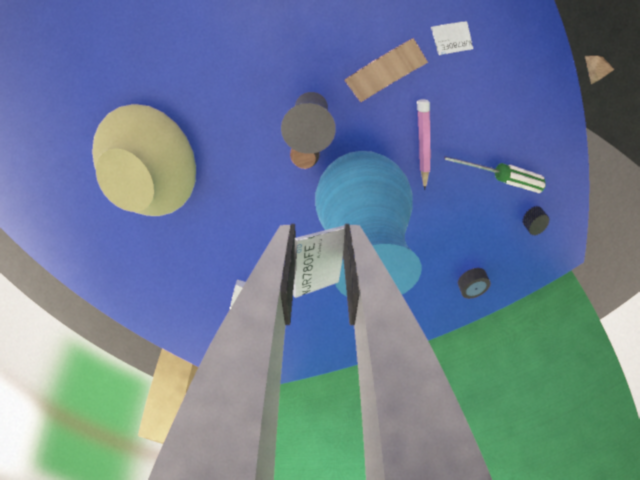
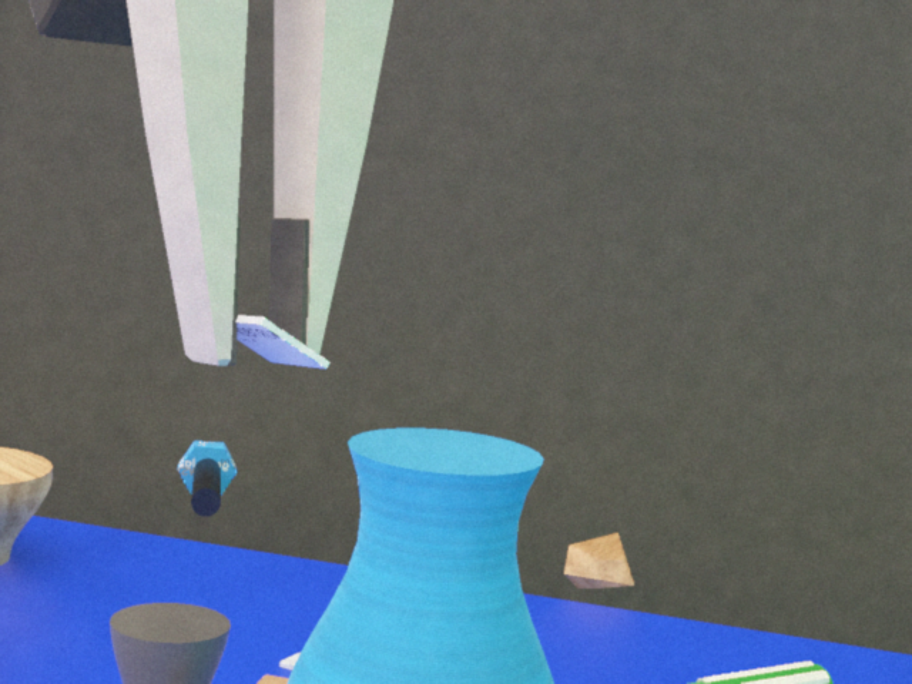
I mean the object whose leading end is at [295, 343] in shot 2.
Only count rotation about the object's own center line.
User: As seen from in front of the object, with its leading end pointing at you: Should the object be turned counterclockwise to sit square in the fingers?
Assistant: Yes
